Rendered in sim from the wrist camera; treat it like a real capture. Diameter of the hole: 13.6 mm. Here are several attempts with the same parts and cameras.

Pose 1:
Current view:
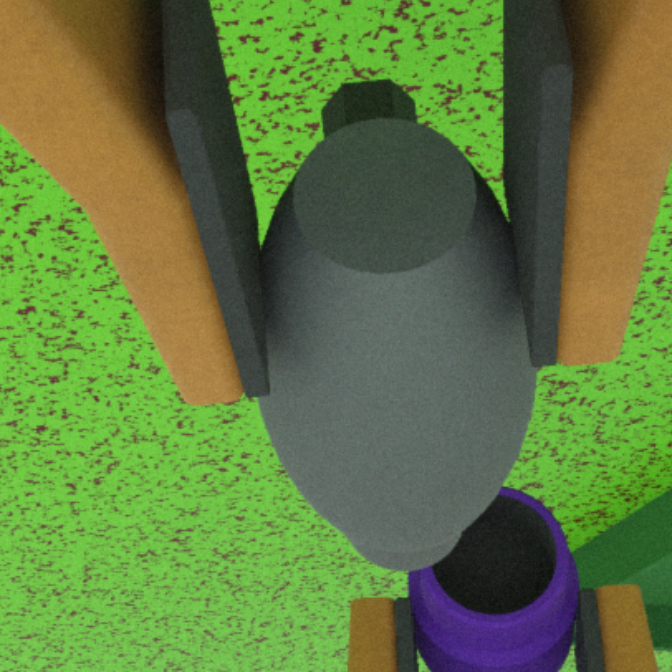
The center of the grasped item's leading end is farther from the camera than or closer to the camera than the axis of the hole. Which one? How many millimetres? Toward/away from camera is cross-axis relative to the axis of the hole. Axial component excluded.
0.0 mm
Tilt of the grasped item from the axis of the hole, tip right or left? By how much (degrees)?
left, 1.0°
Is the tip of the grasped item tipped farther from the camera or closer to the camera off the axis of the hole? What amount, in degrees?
closer, 0.1°
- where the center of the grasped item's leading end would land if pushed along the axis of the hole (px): (408,555)

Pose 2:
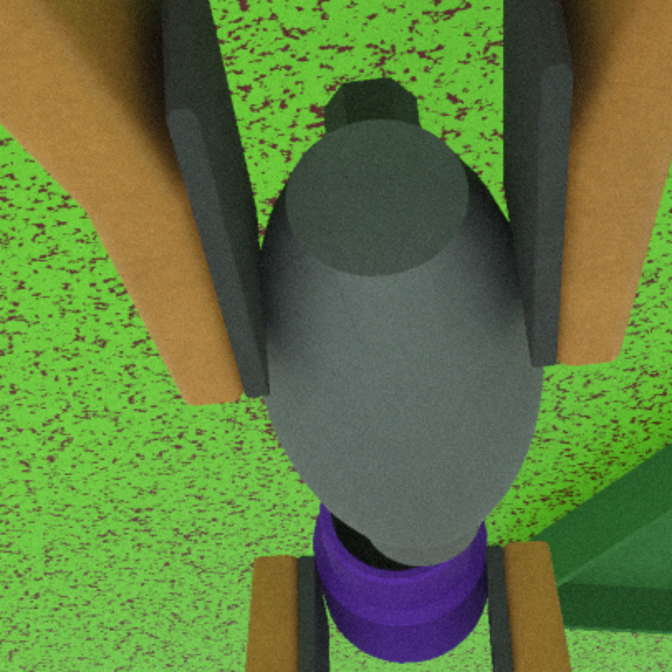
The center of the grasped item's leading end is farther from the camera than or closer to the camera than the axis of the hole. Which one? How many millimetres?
closer, 1.9 mm
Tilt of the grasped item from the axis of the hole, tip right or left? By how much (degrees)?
right, 0.8°
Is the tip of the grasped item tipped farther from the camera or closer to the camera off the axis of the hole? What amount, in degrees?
farther, 0.4°
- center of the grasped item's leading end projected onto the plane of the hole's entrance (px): (422,523)

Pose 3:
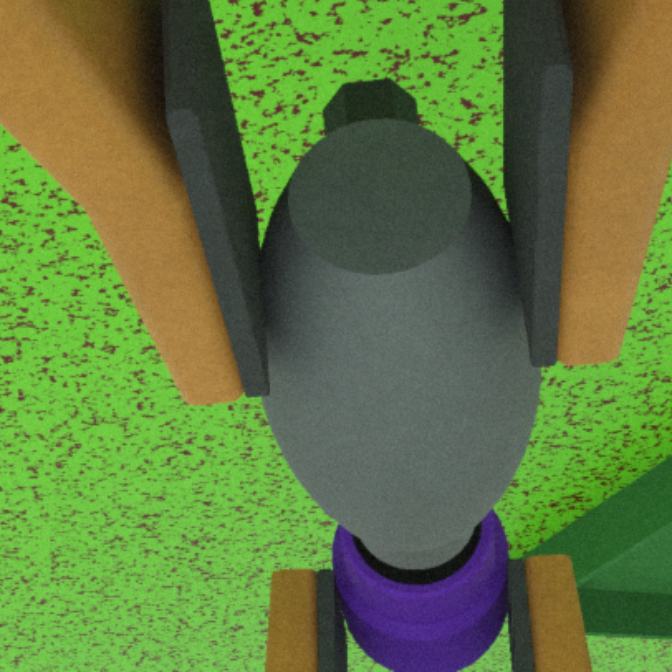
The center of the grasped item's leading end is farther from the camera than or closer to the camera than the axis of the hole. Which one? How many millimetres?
0.0 mm
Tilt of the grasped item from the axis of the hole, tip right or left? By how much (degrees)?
0.0°
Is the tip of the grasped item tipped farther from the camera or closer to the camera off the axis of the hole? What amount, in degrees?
0.0°
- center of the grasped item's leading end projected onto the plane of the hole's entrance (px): (416,522)

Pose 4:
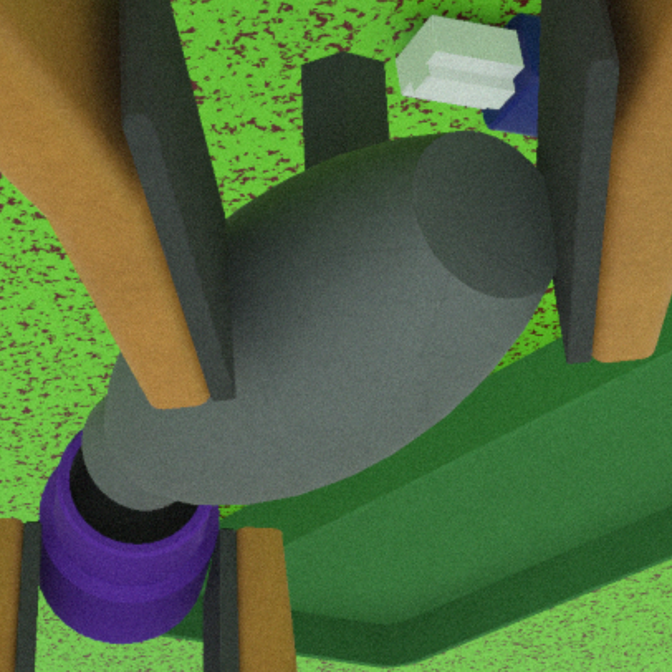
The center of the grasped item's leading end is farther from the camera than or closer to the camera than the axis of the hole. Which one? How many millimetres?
farther, 2.2 mm
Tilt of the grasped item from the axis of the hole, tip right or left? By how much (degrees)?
left, 20.9°
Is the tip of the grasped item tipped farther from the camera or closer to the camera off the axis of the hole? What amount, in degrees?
farther, 2.7°
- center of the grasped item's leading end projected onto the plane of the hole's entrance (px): (135,460)

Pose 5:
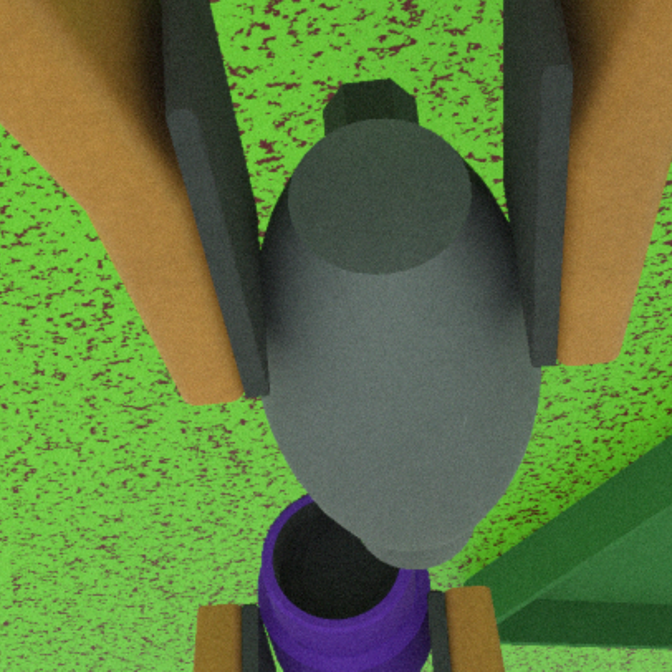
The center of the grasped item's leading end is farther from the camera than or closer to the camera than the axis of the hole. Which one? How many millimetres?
farther, 0.8 mm
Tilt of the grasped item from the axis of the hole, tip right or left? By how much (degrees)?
0.0°
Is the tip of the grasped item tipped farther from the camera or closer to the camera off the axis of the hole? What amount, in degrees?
0.0°
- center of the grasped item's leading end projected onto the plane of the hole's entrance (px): (417,536)

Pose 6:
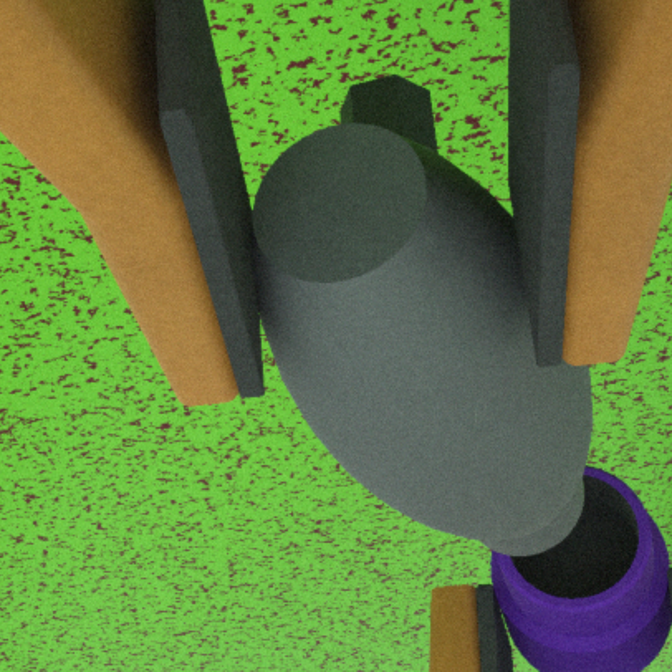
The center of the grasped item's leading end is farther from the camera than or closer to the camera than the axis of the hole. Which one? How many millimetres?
farther, 2.4 mm
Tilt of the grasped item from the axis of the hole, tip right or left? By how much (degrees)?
right, 6.7°
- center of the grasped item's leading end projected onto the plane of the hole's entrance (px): (530,521)

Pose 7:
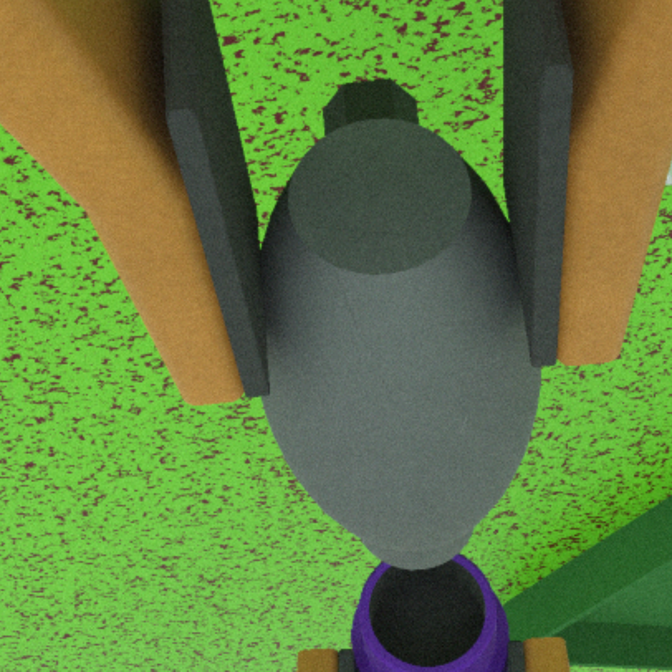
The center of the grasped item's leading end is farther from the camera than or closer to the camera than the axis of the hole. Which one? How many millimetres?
farther, 0.2 mm
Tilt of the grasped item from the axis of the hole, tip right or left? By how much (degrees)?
0.0°
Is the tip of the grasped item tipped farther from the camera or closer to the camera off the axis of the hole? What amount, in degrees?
0.0°
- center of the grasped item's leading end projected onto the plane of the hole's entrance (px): (425,608)
